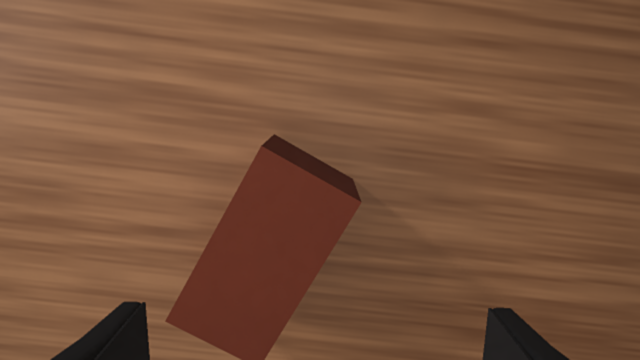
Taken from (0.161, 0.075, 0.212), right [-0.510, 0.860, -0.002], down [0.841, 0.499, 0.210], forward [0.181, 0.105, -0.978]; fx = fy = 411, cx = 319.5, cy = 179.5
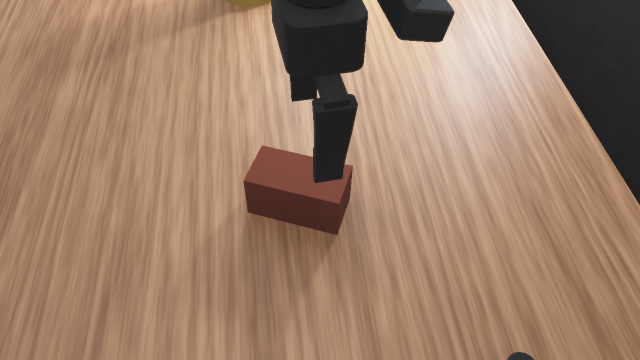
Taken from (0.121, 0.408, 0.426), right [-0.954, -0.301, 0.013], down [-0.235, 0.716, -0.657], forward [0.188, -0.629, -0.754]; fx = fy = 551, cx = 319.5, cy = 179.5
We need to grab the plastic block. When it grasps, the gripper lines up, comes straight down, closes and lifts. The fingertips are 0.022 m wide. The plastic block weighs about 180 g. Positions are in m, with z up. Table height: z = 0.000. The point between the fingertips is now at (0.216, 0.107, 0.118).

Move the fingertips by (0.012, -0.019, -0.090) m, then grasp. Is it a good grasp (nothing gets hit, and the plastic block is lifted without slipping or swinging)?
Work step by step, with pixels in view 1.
Open fingertips: (179, 229) and (362, 232)
Their height above the table: 0.028 m
Way in: clear.
The fingers overlap it by 0.019 m from their tips.
Width at the pads: 0.063 m
Once gripped, the pads press on it about 10° from head-on.
Weight: about 180 g
Center of mass: (267, 243), 0.009 m horizontally from the middle of where it's gripped
The pads can hold that.
Answer: Yes.

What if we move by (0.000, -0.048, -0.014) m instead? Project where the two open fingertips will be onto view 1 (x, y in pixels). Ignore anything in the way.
(13, 232) and (323, 237)

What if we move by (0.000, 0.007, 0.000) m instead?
(171, 351) and (504, 357)

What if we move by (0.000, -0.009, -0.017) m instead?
(145, 291) and (435, 296)

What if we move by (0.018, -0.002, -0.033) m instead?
(161, 320) and (412, 324)

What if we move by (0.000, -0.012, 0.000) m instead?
(107, 319) and (446, 324)

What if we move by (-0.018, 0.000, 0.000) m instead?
(179, 285) and (524, 291)
